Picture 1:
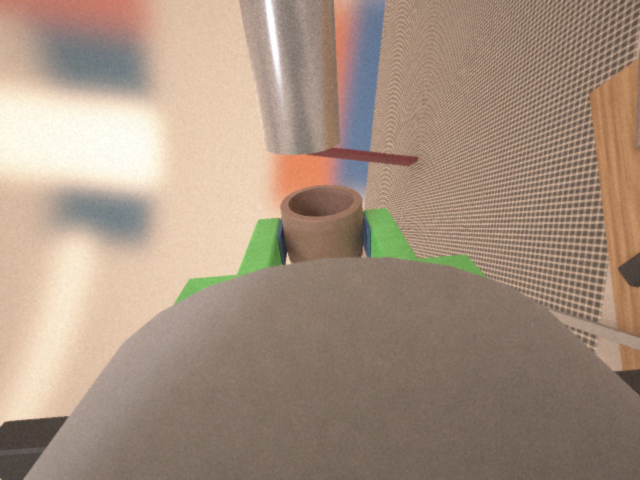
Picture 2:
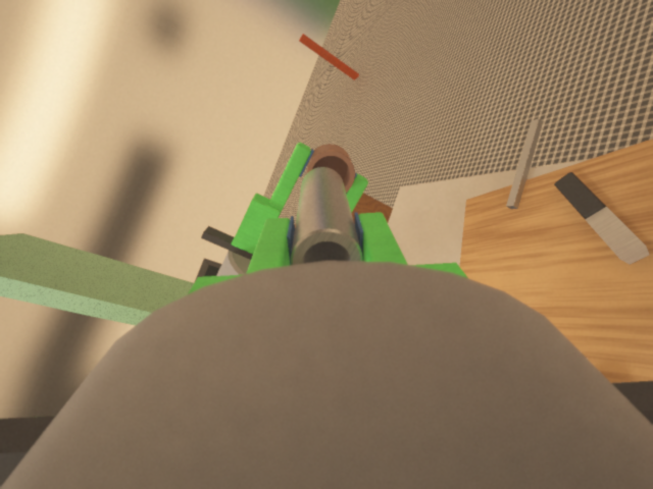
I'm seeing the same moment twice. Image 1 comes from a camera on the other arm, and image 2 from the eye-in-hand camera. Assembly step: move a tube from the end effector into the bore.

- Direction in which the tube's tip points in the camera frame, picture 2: [-0.03, -0.46, 0.89]
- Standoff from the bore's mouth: 23.1 mm
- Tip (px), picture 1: [302, 142]
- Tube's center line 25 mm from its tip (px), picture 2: [323, 203]
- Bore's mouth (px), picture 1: [320, 200]
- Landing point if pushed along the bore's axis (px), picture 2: [321, 177]
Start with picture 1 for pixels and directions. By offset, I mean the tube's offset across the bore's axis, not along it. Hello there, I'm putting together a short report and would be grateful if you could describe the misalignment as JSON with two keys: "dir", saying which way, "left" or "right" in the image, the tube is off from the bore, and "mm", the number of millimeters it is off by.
{"dir": "left", "mm": 4.3}
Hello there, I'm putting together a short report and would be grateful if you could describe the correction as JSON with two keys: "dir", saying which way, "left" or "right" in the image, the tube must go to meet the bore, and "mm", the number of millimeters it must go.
{"dir": "right", "mm": 4.3}
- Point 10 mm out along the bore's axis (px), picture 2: [331, 179]
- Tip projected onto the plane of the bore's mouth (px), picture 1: [309, 206]
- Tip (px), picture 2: [322, 188]
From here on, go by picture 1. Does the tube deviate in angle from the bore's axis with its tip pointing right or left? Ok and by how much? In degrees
0°
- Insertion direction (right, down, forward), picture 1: [0.08, 0.84, 0.54]
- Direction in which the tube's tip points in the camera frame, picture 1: [0.08, 0.84, 0.54]
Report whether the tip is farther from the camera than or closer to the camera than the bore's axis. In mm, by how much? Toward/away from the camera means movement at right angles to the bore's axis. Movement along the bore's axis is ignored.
3.8 mm closer
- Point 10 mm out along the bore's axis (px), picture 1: [318, 175]
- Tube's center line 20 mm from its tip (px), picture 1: [295, 73]
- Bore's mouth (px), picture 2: [330, 175]
